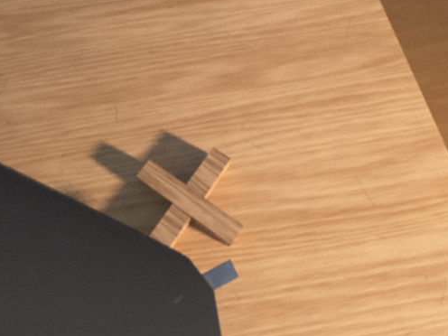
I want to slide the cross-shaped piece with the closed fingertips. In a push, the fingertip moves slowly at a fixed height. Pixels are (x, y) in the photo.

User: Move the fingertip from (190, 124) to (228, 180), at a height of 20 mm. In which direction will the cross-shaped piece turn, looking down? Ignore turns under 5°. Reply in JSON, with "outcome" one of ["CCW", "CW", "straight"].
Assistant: {"outcome": "CW"}
